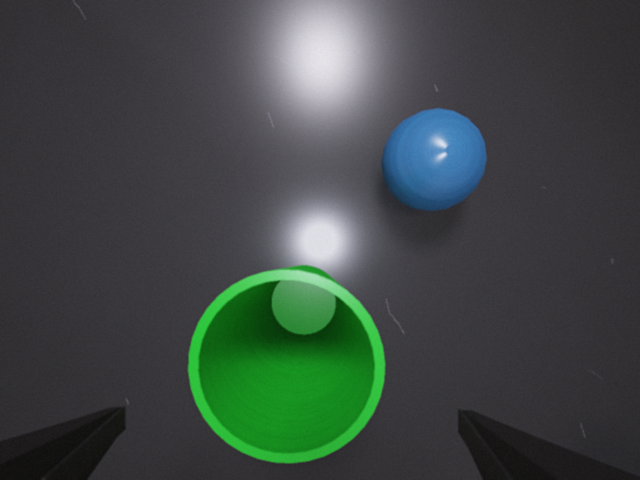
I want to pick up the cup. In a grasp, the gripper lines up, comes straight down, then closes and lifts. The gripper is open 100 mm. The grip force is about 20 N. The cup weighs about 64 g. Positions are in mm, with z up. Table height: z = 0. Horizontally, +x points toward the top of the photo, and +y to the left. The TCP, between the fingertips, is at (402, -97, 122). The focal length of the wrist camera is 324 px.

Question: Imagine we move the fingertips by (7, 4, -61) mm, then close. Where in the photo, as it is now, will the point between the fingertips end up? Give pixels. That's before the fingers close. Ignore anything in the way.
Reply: (294, 329)

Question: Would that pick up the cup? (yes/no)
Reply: yes
